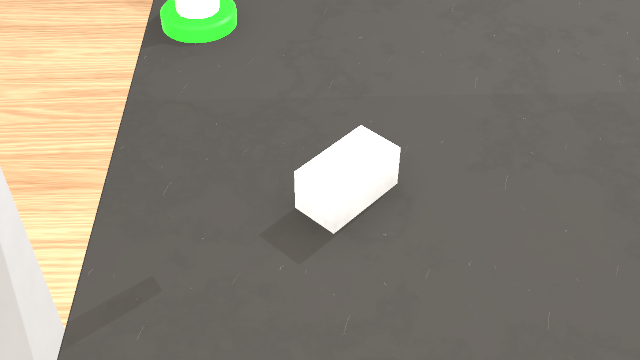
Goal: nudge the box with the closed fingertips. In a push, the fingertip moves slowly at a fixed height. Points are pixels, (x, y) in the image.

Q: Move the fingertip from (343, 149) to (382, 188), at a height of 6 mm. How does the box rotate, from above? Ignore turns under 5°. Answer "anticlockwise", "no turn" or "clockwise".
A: clockwise
